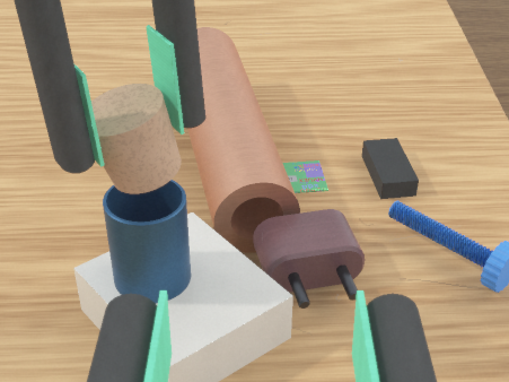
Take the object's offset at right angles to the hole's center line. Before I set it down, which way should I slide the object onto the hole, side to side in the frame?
Left

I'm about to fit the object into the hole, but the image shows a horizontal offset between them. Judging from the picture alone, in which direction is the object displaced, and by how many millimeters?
Right, 1.6 mm.

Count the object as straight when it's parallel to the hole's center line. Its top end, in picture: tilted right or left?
left

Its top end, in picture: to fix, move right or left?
right

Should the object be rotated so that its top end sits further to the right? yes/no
yes

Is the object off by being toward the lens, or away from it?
Toward the lens, 4.2 mm.
